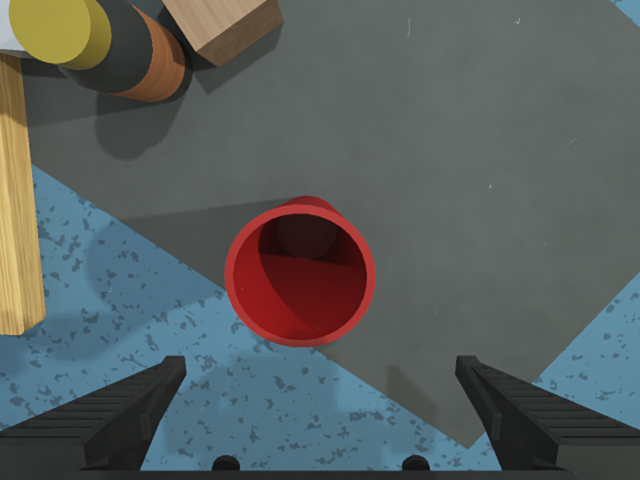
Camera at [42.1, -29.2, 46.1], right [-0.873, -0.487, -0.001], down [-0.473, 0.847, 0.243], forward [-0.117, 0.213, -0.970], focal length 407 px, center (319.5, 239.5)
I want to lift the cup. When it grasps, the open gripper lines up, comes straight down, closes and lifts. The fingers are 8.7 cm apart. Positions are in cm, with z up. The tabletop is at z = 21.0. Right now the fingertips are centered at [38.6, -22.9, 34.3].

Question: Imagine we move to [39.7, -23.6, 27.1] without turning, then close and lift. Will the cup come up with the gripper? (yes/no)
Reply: yes
